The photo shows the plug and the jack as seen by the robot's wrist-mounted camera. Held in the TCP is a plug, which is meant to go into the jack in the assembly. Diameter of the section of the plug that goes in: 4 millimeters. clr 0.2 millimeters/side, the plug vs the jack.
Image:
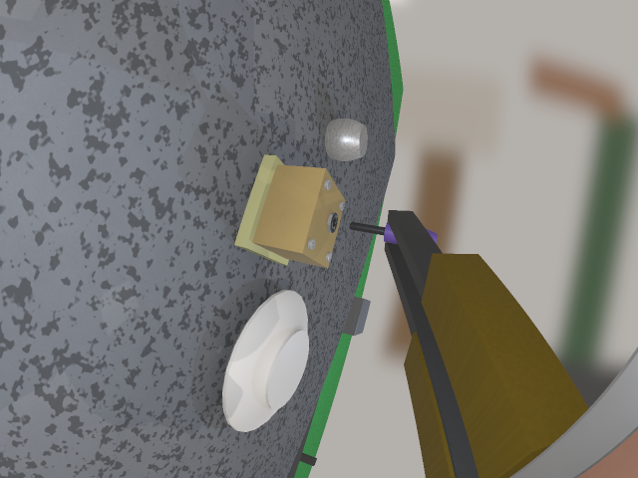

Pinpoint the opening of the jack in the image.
(334, 222)

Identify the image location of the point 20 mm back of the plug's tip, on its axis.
(390, 232)

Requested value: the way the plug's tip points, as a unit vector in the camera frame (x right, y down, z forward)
[-0.92, -0.18, 0.36]

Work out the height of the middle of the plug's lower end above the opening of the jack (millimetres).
8.6 mm

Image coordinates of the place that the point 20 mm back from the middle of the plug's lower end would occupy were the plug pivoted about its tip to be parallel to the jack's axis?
(390, 232)

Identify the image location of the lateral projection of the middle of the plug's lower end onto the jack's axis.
(350, 225)

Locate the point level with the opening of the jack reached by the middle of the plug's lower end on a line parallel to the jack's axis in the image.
(334, 222)
